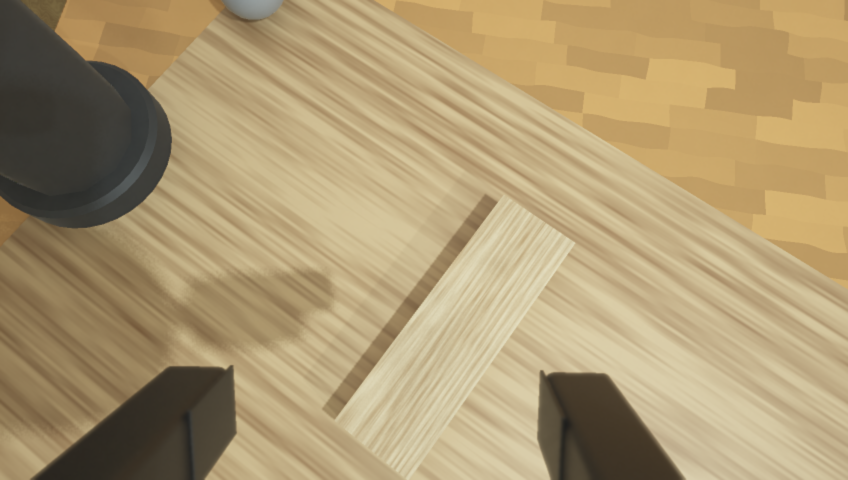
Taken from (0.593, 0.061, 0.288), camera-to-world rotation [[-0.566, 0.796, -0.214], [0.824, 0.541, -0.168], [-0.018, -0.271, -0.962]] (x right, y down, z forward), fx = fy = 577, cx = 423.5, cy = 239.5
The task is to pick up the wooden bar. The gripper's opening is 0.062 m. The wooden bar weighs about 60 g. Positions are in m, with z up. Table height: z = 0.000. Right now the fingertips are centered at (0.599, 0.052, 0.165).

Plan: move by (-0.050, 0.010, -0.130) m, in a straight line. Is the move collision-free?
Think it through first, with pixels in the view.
Path of the gripper's tip: (385, 402) to (496, 318)
Height above the table: 0.165 m to 0.035 m
Nothing is in the way.
Answer: Yes.

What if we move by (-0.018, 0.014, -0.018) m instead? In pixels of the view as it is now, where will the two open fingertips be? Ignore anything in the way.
(353, 367) and (614, 371)
